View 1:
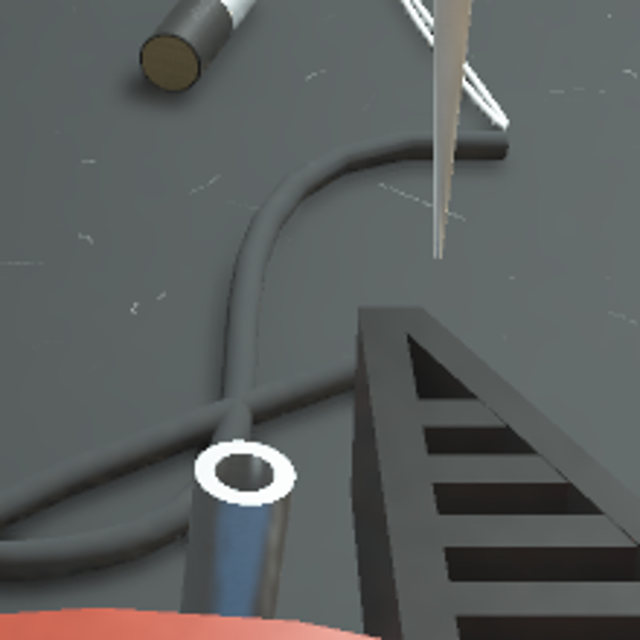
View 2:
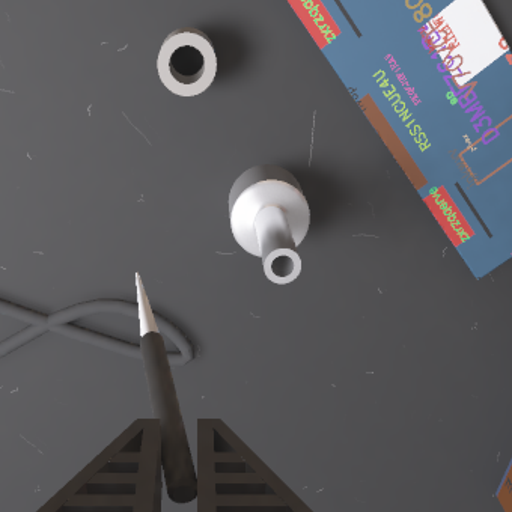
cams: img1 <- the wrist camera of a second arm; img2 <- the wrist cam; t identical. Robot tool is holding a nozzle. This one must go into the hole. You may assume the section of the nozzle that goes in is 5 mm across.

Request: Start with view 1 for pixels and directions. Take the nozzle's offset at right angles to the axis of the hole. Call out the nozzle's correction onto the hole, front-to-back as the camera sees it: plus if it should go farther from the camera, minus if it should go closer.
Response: -40.5 mm

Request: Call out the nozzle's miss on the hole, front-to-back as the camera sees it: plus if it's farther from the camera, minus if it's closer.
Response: +40.5 mm

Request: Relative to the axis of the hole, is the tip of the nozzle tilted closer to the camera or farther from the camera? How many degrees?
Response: Farther, 6.8 degrees

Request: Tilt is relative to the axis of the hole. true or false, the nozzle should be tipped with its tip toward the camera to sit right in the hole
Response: true

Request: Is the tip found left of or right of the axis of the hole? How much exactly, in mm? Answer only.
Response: Right, 19.5 mm

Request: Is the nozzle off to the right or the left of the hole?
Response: It's off to the right.

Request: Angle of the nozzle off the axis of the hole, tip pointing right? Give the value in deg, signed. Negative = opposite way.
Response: 5.3

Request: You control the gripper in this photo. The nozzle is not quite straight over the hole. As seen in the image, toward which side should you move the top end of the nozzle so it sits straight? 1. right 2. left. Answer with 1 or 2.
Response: 1

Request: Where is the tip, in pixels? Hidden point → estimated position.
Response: (438, 257)

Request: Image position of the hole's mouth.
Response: (244, 472)

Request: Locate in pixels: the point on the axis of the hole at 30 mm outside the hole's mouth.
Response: (270, 257)

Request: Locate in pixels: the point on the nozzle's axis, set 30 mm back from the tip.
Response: (449, 64)

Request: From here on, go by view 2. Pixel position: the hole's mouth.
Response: (282, 266)

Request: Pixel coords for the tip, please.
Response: (137, 273)

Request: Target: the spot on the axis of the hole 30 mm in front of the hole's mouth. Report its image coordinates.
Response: (292, 303)

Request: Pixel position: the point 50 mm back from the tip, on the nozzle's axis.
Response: (153, 350)

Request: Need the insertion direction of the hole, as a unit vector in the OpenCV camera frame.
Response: [0.00, -0.50, 0.87]

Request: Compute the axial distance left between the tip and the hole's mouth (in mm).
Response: 7.7 mm

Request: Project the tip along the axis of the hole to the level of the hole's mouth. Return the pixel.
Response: (138, 264)

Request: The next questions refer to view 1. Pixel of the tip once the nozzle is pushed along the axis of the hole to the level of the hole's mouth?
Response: (429, 305)

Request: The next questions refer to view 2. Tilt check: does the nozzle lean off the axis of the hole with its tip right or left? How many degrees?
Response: Left, 8.3 degrees

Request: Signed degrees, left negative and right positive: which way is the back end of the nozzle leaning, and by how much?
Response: +8.3°

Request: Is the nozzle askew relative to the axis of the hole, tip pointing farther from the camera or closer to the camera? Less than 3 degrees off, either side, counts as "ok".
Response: ok

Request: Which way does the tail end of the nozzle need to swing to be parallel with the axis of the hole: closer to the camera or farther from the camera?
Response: Closer
